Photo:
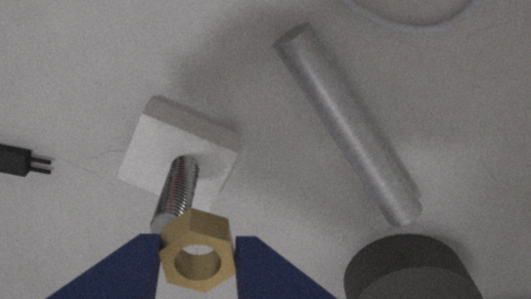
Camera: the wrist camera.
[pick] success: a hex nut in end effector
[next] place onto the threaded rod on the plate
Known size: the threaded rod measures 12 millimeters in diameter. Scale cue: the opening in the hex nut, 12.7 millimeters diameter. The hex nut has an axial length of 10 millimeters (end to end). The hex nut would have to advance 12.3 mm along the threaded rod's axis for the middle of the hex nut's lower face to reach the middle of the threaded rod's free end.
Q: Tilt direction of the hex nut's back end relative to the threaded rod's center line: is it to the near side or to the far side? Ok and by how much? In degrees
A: Far side, 1°
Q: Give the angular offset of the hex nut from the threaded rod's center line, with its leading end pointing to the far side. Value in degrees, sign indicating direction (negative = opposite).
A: -1
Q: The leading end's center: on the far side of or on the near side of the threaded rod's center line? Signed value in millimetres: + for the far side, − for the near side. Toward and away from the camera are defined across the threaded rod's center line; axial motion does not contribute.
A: -9
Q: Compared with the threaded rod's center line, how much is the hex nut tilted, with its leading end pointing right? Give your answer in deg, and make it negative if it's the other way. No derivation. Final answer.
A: -6
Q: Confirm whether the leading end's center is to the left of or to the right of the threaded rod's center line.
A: Right
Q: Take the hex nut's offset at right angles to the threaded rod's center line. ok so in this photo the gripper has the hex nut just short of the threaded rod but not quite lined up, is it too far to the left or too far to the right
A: too far to the right
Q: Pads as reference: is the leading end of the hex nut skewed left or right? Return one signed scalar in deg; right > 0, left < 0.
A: 0
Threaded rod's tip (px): (167, 229)
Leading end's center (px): (198, 237)
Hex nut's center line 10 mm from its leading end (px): (197, 262)
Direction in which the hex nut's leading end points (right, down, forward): [0.00, -0.43, 0.90]
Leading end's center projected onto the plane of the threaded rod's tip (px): (202, 213)
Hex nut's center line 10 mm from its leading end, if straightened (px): (194, 261)
